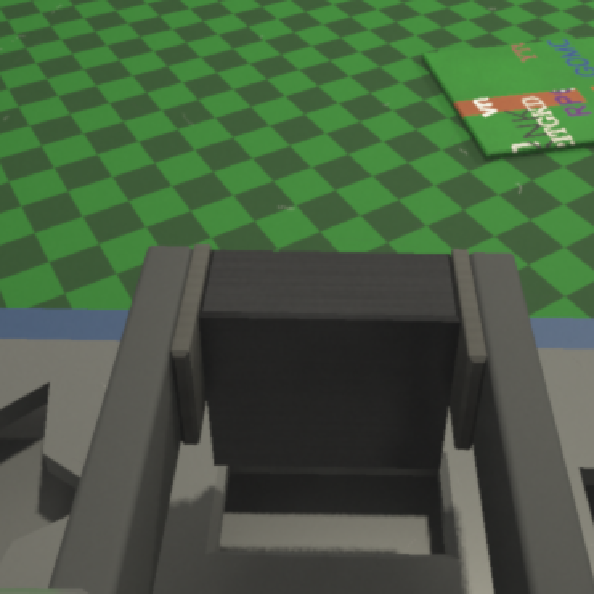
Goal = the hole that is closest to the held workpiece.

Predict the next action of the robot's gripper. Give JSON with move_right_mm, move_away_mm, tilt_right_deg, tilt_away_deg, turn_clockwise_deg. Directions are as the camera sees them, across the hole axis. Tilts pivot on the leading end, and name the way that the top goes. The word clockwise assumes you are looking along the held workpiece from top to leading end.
{"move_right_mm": 0.9, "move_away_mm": 0.5, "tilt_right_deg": 0, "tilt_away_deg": 0, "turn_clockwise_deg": 0}
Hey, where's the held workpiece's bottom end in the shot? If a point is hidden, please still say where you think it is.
(327, 432)
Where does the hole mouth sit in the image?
(333, 500)
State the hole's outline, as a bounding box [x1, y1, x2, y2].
[215, 454, 449, 550]
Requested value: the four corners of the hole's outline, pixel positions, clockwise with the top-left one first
(227, 454), (439, 458), (449, 550), (215, 546)
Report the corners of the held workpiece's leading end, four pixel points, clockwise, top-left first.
(227, 400), (429, 403), (436, 467), (218, 464)
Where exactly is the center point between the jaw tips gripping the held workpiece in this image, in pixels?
(330, 290)
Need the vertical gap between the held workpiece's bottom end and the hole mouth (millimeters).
16.4 mm
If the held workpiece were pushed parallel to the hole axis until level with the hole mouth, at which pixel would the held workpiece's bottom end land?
(326, 503)
